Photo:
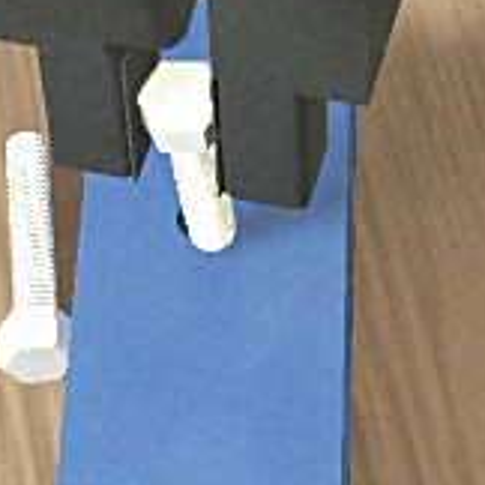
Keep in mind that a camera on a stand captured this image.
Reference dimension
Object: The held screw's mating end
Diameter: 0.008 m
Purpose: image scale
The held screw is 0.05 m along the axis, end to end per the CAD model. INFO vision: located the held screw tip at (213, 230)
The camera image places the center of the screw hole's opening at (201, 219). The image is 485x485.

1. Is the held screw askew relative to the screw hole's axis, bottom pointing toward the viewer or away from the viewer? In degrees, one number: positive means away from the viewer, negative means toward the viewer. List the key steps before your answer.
If it were straight, the held screw would be seen about 36° from end-on
It's seen about 26° from end-on
Its tail end leans 36 - 26 = 10° toward the viewer, so its bottom points away from the viewer
Final answer: 10

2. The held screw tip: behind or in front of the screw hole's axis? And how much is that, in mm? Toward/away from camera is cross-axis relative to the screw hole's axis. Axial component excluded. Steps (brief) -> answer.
Bottom at (213, 230), screw hole at (201, 219)
Gap along the axis ≈ 2.2 mm
Pushed straight in, it lands at (213, 238)
Its miss has a component of 20.7 px toward the viewer
Scale that way ≈ 4.69 px/mm
Offset = 20.7 / 4.69 = 4.4 mm
Final answer: in front, 4.4 mm

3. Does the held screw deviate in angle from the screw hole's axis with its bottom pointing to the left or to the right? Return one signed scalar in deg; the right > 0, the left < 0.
3
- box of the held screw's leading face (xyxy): [190, 210, 235, 251]
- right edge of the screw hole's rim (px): (225, 216)
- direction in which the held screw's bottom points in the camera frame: [0.02, 0.52, 0.85]
